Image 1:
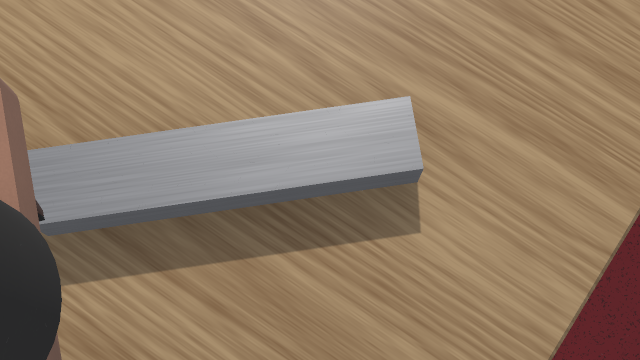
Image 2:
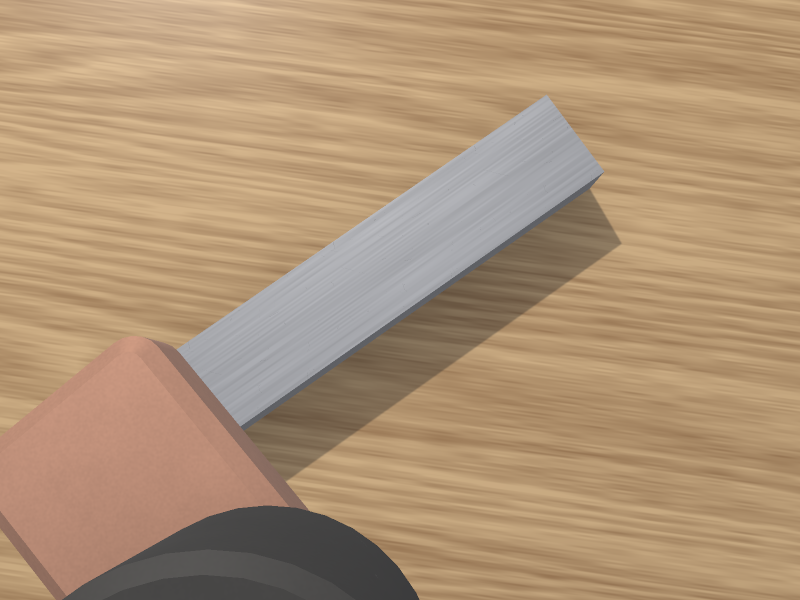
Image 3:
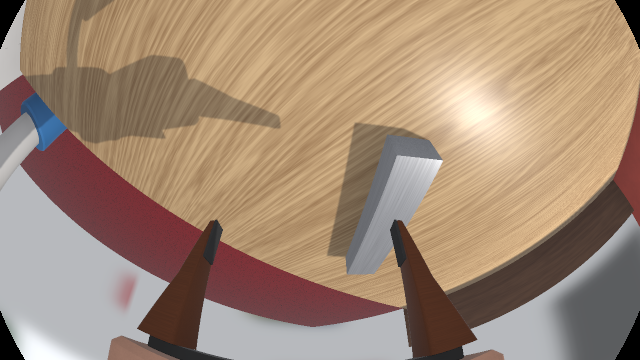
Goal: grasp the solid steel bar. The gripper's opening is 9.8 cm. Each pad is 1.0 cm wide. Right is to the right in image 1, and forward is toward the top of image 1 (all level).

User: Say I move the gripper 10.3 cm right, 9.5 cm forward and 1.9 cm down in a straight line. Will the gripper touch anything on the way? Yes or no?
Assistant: No
